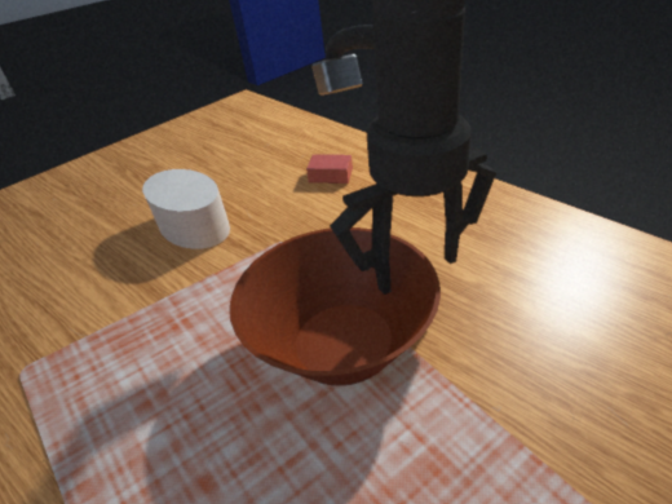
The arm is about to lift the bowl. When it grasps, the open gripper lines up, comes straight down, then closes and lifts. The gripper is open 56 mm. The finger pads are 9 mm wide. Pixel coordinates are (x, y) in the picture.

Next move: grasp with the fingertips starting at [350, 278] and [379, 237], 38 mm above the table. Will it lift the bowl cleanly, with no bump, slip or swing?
No
